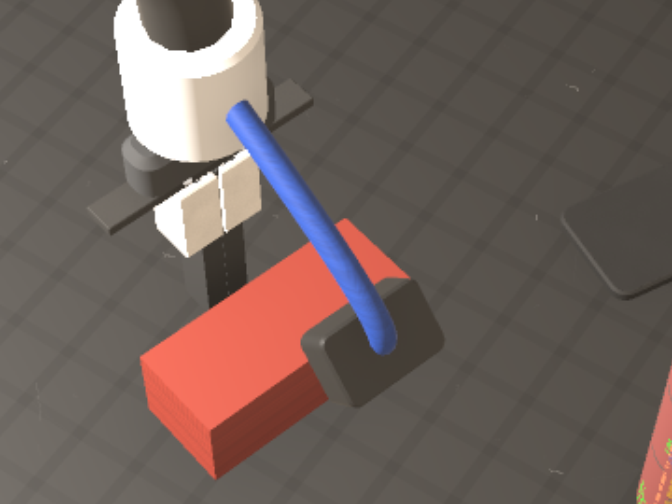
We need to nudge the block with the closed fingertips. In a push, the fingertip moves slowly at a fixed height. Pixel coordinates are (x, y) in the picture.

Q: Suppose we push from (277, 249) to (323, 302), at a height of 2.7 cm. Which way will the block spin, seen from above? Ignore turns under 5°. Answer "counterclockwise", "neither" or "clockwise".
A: clockwise
